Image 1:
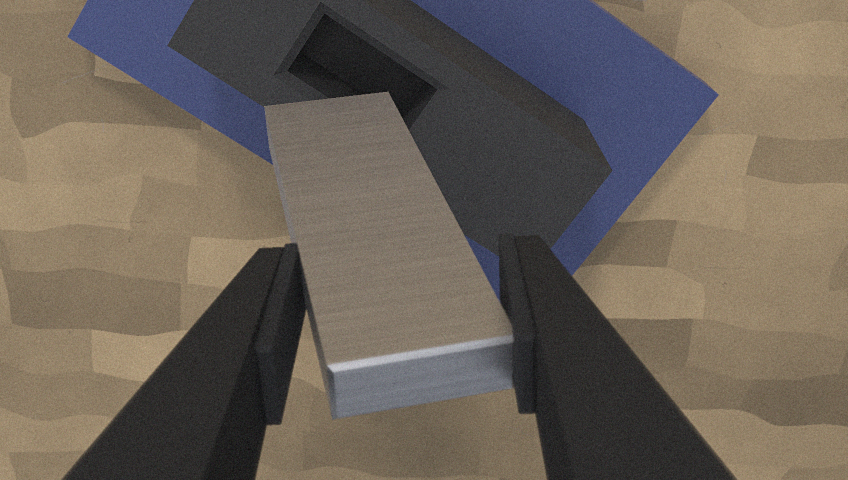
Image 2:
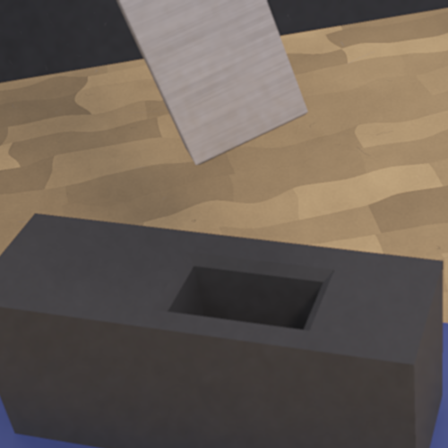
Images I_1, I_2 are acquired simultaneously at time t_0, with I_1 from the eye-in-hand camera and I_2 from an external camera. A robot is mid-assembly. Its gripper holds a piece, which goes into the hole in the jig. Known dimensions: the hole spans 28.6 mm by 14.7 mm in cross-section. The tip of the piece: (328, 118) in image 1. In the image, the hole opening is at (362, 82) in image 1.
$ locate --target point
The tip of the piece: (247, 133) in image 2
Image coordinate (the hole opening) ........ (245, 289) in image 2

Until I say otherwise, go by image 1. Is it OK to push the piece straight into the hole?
No. Swing the piece's rear end 12° to the left and 7° toward the top of the picture, pivoting on its tip. Roll it 37° clockwise, as seen from its rear end. Move the piece 4.3 mm to the right and 3.0 mm toward the bottom of the picture. Then guide it straight in.
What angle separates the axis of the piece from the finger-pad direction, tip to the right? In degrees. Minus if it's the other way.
-12
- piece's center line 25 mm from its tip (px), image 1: (351, 180)
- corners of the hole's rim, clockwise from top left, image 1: (323, 15), (437, 91), (399, 146), (286, 73)
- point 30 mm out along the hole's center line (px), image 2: (225, 166)
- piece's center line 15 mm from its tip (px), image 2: (216, 58)
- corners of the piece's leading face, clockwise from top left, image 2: (190, 150), (293, 102), (304, 115), (199, 164)
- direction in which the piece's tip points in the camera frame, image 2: [0.29, 0.77, 0.56]
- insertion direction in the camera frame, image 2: [0.05, 0.78, 0.62]
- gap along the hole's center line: 37.7 mm
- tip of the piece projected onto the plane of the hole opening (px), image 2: (269, 292)
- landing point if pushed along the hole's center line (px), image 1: (341, 68)
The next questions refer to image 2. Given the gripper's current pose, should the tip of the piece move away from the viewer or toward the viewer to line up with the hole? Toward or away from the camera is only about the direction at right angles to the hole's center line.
away
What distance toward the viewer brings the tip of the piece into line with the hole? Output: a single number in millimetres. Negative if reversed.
-2.2
